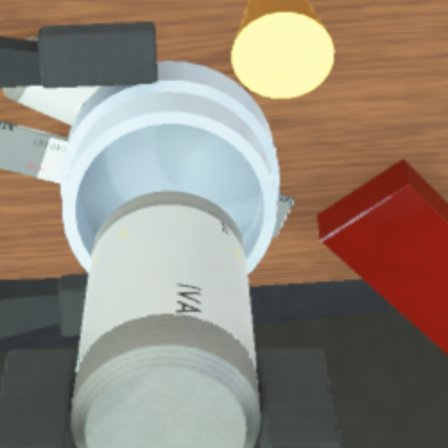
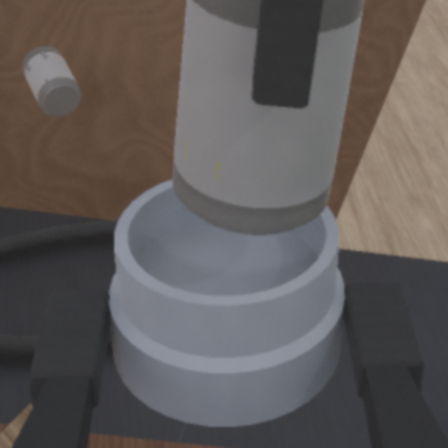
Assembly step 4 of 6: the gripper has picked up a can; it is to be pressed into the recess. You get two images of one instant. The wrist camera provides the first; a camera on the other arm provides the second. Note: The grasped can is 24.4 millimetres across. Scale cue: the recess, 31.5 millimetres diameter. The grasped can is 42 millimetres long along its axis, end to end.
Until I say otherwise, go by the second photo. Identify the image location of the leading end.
(250, 195)
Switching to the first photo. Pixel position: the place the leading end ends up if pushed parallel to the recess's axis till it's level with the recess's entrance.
(169, 231)
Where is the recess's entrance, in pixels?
(170, 211)
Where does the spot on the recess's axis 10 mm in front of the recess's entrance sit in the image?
(170, 239)
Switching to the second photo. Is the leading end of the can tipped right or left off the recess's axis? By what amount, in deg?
left, 6°
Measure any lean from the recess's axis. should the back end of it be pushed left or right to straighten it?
left
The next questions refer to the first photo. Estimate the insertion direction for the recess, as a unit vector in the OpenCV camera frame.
[-0.07, -0.32, 0.95]
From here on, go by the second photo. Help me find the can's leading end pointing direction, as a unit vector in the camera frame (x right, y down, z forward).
[-0.13, 0.88, 0.46]
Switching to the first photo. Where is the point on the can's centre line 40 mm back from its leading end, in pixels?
(166, 421)
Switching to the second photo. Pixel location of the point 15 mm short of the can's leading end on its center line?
(260, 111)
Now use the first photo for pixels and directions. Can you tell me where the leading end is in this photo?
(169, 250)
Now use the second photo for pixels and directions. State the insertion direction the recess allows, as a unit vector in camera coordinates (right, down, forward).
[-0.03, 0.89, 0.46]
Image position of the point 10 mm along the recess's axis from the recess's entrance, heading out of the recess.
(227, 177)
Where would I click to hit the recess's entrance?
(227, 230)
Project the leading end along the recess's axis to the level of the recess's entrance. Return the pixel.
(249, 231)
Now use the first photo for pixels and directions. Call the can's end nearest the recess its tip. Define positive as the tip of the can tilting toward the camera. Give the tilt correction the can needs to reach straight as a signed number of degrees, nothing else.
-6
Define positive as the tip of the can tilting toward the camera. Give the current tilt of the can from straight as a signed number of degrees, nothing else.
6
